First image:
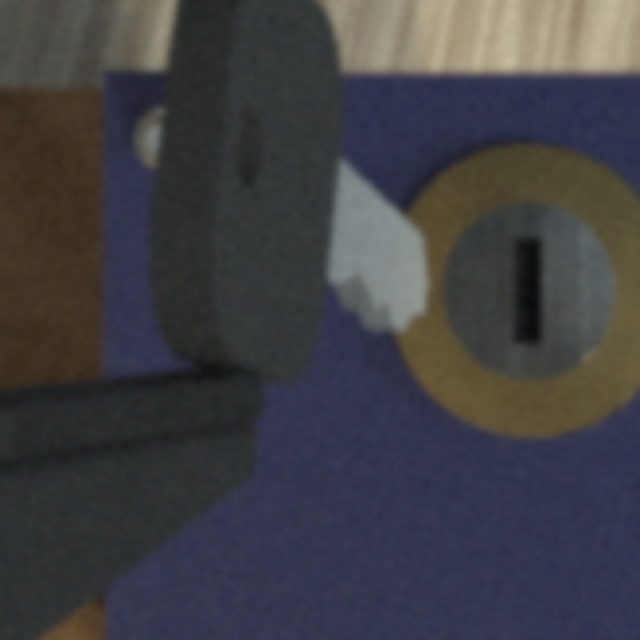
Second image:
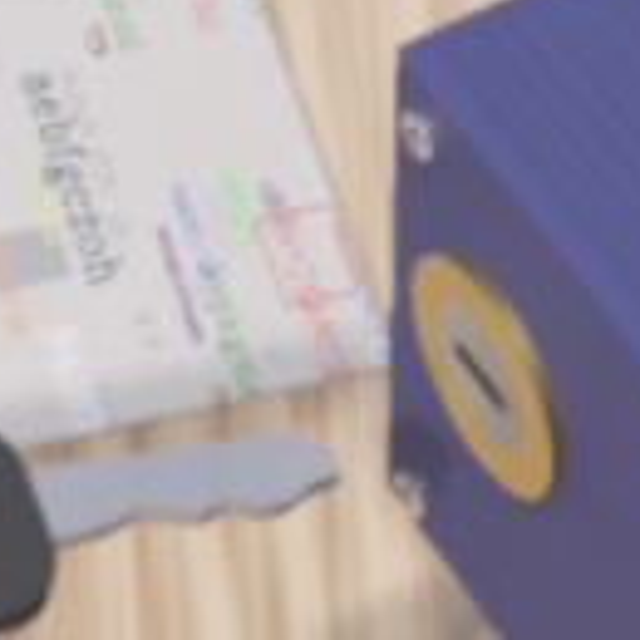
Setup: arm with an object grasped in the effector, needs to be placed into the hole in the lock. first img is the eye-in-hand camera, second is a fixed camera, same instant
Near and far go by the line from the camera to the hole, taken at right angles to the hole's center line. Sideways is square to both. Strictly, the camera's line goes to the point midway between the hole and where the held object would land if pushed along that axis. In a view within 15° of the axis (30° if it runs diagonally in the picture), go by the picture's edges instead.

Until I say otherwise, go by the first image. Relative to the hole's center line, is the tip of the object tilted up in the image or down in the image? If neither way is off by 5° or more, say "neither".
Down
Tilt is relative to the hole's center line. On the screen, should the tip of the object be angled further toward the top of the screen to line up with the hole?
Yes
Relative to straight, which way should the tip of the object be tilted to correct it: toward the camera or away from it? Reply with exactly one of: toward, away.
toward
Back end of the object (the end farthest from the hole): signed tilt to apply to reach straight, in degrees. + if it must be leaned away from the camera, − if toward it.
12°
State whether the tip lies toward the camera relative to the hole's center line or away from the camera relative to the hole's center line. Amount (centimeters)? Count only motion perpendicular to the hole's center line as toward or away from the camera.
0.30 cm away
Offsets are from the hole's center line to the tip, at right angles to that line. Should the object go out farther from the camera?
No
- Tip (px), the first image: (411, 296)
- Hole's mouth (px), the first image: (528, 291)
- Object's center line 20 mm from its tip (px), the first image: (340, 240)
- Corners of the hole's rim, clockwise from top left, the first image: (513, 238), (542, 238), (542, 344), (513, 343)
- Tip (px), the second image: (336, 468)
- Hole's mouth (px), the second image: (480, 377)
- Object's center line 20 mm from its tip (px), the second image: (119, 501)
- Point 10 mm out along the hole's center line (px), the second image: (382, 424)
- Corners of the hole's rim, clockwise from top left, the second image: (456, 336), (506, 401), (505, 418), (455, 353)
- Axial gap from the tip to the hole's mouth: 1.46 cm
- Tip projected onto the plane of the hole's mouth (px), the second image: (480, 399)
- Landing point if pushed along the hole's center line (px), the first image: (490, 292)
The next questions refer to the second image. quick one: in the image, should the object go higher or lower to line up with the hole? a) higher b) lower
a
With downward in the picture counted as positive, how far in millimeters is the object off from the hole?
+1.7 mm
